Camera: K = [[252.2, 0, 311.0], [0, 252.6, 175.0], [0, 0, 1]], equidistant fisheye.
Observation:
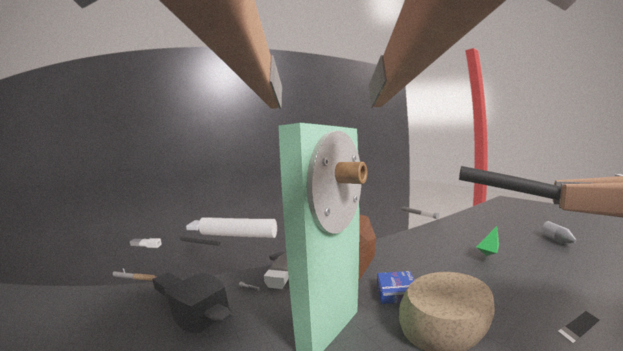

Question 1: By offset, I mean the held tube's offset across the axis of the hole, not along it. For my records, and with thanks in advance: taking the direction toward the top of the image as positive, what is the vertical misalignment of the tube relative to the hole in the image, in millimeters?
+1 mm

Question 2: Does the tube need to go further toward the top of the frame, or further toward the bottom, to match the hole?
Further toward the bottom

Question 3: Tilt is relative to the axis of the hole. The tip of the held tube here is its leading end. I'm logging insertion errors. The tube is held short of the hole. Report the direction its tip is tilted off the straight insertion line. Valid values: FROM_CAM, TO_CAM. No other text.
TO_CAM

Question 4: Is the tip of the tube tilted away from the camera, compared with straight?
No

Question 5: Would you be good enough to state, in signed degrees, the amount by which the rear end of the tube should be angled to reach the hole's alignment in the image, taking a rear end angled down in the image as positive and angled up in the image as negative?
-9°

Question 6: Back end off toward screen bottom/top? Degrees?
Toward screen bottom, 9°

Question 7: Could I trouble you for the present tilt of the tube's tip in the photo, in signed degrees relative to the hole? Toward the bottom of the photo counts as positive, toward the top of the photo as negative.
-9°
